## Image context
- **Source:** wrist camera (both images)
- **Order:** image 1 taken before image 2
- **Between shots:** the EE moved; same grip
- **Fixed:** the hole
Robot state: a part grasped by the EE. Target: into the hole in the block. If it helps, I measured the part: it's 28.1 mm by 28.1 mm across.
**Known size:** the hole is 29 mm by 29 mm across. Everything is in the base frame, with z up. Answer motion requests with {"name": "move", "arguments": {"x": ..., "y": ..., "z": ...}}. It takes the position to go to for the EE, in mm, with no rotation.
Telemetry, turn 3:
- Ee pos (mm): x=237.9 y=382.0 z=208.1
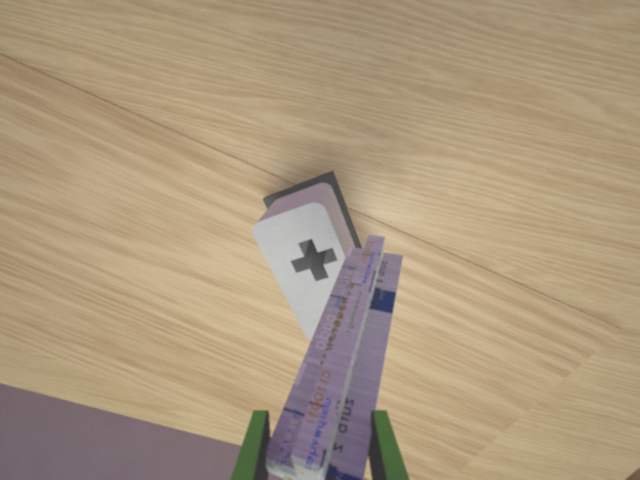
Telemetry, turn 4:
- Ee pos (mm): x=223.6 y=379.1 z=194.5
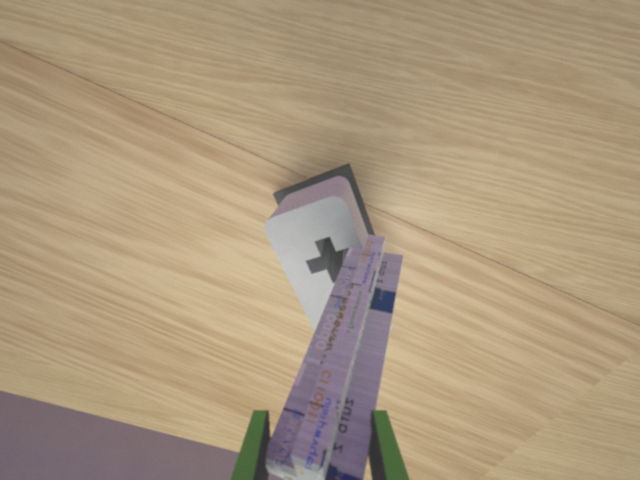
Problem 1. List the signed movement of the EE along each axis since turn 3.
x=-14.3 y=-2.9 z=-13.6
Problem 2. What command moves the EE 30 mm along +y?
{"name": "move", "arguments": {"x": 223.6, "y": 409.1, "z": 194.5}}
